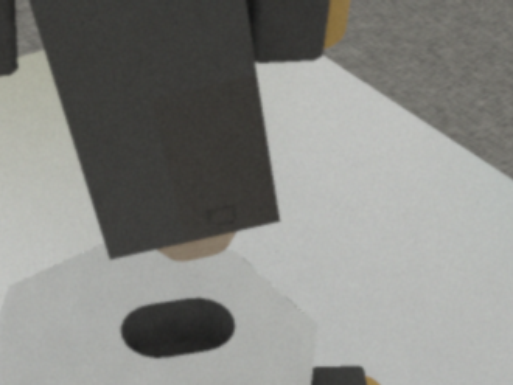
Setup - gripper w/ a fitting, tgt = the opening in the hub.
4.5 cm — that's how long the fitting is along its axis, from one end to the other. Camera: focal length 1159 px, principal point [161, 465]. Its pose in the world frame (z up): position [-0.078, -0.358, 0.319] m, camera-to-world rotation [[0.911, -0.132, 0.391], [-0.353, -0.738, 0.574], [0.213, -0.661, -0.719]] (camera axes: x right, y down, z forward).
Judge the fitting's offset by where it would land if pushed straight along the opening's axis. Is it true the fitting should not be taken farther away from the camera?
Yes

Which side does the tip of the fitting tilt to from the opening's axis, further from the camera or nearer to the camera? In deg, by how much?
Nearer, 1 deg

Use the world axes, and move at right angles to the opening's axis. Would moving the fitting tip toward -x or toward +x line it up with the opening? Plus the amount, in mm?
-x, 2.0 mm

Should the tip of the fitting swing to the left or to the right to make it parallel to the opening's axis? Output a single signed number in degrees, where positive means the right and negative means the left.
-12

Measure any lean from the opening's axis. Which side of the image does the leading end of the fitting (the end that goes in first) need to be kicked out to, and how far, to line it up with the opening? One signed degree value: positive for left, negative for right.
12°

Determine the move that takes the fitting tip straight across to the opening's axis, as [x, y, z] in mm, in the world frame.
[-2.0, 0.0, -0.5]

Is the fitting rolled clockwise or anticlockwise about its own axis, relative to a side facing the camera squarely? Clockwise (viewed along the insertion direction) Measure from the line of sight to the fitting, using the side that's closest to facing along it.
Clockwise

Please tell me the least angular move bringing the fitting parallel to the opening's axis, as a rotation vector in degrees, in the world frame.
[5, 11, 1]

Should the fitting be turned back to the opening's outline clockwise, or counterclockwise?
counterclockwise

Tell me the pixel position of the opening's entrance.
[178, 327]

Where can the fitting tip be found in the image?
[198, 244]

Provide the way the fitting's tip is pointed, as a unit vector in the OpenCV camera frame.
[0.20, 0.62, 0.76]

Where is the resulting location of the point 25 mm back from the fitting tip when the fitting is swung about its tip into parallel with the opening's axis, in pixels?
[207, 39]

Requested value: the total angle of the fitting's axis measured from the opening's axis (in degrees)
12 deg
